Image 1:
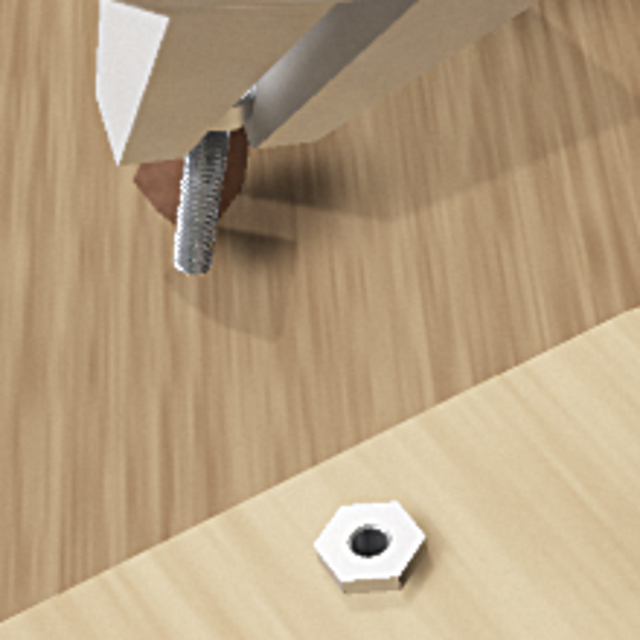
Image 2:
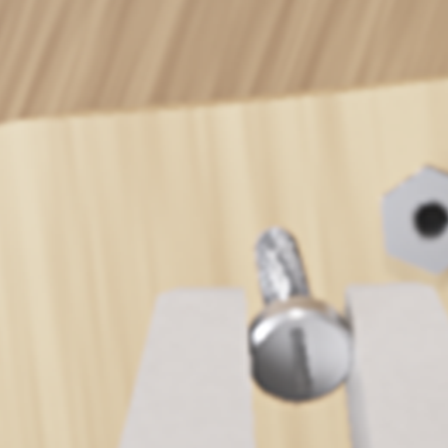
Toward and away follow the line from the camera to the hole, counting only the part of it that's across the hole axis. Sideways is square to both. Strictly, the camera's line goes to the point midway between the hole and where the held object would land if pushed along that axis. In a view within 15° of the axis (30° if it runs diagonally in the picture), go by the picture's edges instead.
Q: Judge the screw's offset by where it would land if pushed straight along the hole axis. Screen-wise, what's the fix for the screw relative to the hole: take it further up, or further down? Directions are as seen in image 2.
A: Take it further down on the screen.

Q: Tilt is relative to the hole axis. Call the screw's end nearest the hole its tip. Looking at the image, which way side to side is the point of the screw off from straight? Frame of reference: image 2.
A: Left

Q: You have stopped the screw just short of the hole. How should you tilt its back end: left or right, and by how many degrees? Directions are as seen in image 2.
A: Left, 14°

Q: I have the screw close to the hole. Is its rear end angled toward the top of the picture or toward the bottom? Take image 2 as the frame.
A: Bottom

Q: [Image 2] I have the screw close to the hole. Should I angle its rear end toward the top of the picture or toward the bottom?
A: Top

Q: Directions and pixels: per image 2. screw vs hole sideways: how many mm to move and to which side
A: 8.0 mm, right
